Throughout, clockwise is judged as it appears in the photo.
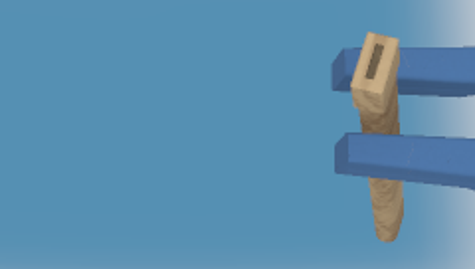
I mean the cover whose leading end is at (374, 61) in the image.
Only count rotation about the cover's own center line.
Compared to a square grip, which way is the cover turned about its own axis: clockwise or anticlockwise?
Clockwise
